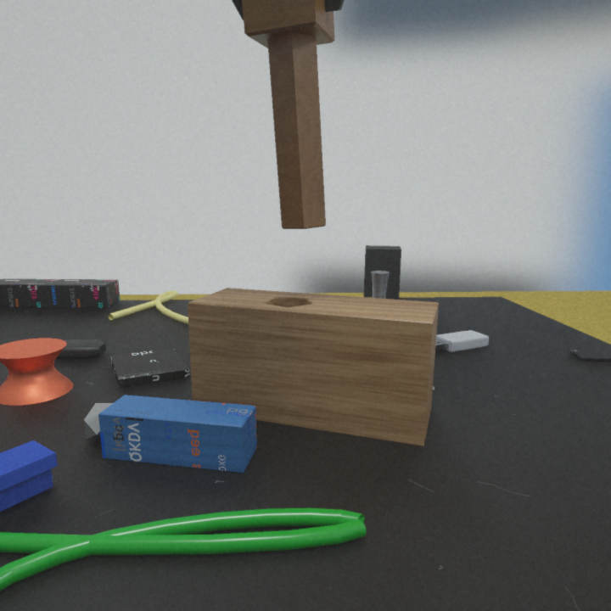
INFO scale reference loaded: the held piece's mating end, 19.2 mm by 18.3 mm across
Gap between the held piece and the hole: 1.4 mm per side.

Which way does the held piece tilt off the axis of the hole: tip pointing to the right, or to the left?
right

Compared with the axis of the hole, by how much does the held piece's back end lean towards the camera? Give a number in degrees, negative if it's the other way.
2
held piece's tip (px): (303, 227)
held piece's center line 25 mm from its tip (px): (300, 167)
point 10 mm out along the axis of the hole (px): (288, 279)
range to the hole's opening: 22.4 cm
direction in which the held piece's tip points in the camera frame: [0.06, 0.96, 0.27]
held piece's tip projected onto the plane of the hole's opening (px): (303, 301)
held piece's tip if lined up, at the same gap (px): (288, 227)
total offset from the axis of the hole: 6.7 mm
